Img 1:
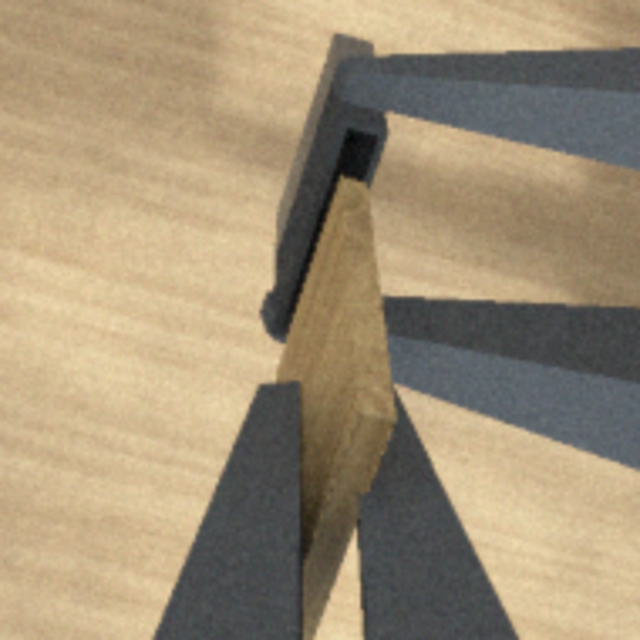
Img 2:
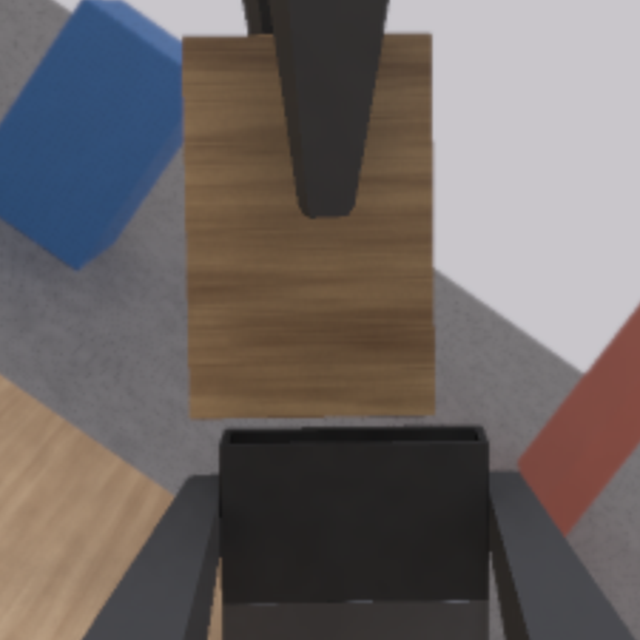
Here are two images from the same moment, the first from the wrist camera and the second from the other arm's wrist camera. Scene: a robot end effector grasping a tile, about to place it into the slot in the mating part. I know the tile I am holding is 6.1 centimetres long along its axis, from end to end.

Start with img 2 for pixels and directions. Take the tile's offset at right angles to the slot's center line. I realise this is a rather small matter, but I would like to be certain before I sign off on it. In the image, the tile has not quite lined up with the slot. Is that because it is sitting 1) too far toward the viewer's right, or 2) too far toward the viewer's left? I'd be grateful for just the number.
2

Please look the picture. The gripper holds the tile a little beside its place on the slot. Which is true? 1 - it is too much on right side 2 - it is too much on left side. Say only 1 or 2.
2

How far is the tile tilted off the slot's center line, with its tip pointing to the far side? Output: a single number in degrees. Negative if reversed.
0

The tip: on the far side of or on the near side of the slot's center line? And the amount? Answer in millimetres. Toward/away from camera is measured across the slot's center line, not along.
0 mm

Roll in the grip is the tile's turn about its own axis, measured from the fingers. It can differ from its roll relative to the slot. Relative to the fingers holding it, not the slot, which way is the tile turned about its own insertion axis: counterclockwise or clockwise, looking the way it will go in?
Clockwise

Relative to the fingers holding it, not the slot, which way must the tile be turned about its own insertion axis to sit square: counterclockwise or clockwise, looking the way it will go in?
Counterclockwise
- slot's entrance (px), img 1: [328, 235]
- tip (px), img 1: [320, 280]
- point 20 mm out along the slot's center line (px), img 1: [331, 299]
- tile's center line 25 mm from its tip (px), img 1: [323, 369]
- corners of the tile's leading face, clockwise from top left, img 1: [340, 176], [367, 183], [300, 378], [275, 372]
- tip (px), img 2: [312, 413]
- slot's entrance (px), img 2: [353, 435]
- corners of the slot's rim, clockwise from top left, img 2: [232, 431], [474, 428], [479, 440], [228, 443]
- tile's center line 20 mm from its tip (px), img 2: [311, 289]
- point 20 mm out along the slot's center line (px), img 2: [352, 313]
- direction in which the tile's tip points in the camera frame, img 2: [0.01, 1.00, 0.05]
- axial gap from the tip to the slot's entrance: 4 mm
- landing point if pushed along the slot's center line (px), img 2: [313, 437]
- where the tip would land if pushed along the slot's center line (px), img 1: [319, 268]
